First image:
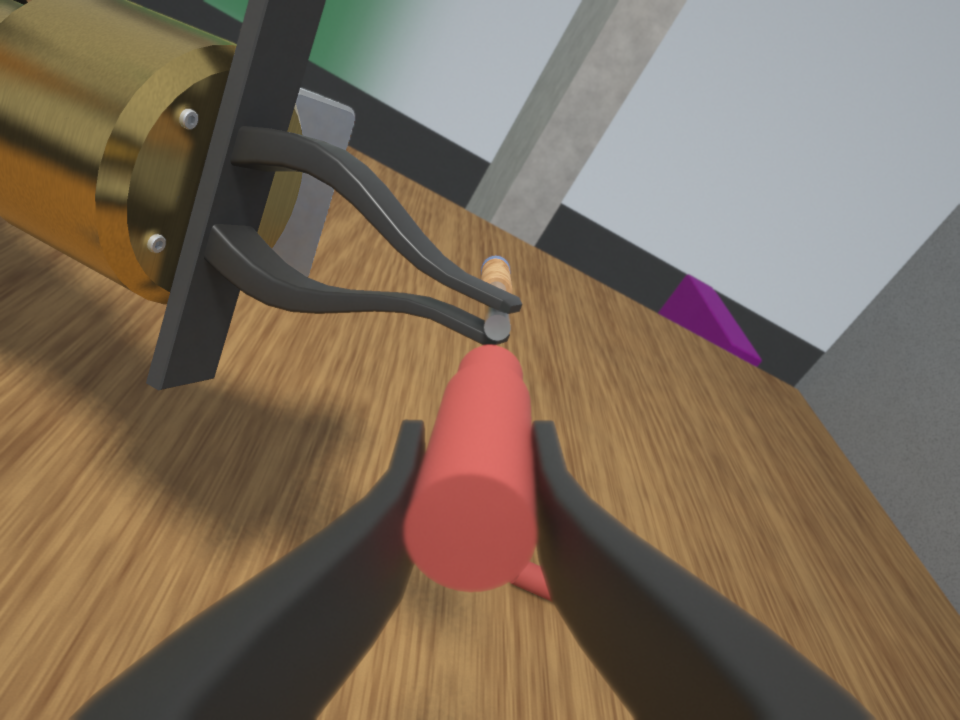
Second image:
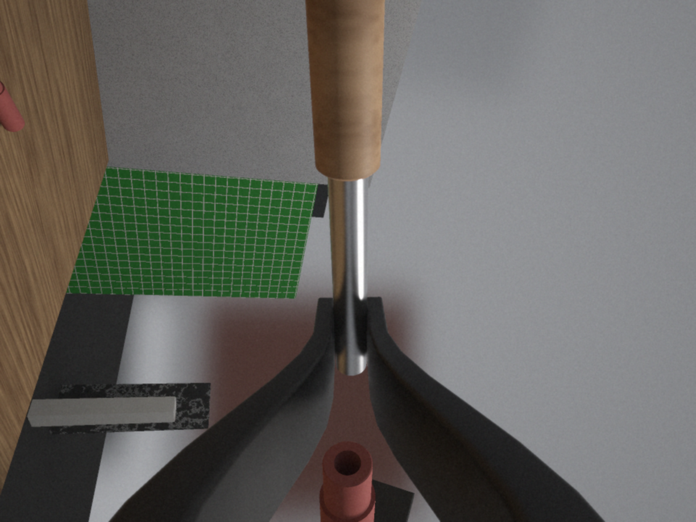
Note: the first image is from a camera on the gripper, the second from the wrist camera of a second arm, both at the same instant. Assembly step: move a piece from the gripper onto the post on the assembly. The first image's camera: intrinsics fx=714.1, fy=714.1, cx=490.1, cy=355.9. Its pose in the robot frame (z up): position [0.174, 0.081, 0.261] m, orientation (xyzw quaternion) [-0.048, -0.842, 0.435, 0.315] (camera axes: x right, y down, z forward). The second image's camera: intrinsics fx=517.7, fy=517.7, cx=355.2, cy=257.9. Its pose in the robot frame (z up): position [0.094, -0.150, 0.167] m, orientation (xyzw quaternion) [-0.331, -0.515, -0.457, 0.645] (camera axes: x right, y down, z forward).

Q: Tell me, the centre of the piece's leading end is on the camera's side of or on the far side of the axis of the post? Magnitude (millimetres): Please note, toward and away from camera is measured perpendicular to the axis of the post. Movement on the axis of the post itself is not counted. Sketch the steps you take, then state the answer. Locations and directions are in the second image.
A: The second image: leading end at [347, 462], post at [351, 363]
The first image: leading end at [490, 376], post at [497, 327]
Let g be the gap along the axis, d the offset away from the second image's camera, and s the offset to the right in the second image
s ≈ -1.3 mm
In the second image it looks 24.4 mm out along the axis: 0.64 g - 0.77 d - 0.01 s = 24.4
In the first image it looks -1.7 mm across the axis (right is positive): 0.92 d + 0.4 s = -1.7
Solving: g = 36.6 mm, d = -1.3 mm
Final answer: Camera's side, 1.3 mm
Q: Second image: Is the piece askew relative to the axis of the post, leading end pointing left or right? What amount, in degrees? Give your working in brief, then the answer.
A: Leading end at [347, 462]
20 mm back along its center line: [347, 503]
If it were straight, that would be at [348, 501]
The difference has a component of 1.4 px left
At about 3.64 px/mm, that's 1.4 / 3.64 = 0.4 mm
Its tail end leans asin(0.4 / 20) = 1° that way, so its leading end points right
Final answer: Right, 1°
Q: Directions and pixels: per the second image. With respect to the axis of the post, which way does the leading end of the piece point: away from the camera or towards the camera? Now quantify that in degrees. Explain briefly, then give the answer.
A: Leading end at [347, 462]
20 mm back along its center line: [347, 503]
If it were straight, that would be at [348, 501]
The difference has a component of 2.2 px towards the camera
At about 3.61 px/mm, that's 2.2 / 3.61 = 0.6 mm
Its tail end leans asin(0.6 / 20) = 2° that way, so its leading end points away from the camera
Final answer: Away, 2°
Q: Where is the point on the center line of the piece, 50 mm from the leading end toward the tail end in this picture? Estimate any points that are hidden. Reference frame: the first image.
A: [474, 498]
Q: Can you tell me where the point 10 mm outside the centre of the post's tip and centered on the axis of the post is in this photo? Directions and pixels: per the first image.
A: [497, 337]
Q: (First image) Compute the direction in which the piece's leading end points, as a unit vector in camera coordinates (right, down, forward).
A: [0.04, -0.28, 0.96]
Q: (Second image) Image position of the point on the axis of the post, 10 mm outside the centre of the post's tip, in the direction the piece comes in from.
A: [351, 392]
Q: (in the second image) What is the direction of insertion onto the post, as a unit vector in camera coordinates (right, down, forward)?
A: [-0.01, -0.78, -0.63]
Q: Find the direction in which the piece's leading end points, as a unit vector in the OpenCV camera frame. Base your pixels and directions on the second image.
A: [0.01, -0.80, -0.60]
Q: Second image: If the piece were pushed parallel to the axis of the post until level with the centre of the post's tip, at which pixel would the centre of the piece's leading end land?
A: [344, 368]
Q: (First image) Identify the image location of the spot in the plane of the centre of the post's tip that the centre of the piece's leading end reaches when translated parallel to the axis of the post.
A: [490, 330]
